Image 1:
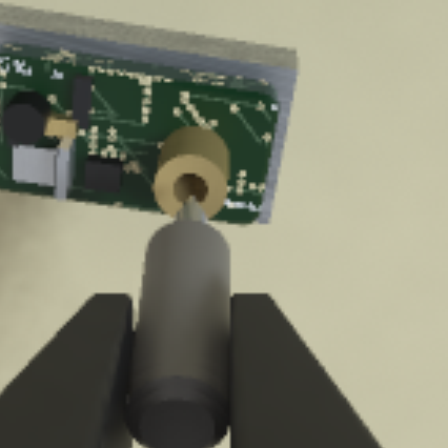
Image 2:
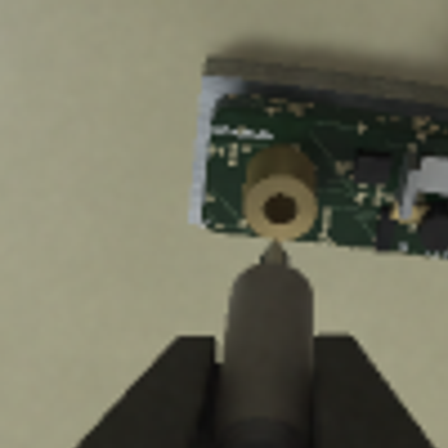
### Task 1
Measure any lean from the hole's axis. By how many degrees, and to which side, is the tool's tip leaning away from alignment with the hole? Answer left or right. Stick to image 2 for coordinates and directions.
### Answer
1.7 degrees, right

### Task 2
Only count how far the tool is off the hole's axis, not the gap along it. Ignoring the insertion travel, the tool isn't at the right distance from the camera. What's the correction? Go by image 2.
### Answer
Bring it closer to the camera.

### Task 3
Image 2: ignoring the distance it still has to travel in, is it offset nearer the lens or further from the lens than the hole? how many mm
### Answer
further from the lens, 2.2 mm

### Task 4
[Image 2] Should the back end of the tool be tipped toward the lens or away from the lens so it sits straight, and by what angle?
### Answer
Away from the lens, 1.8°
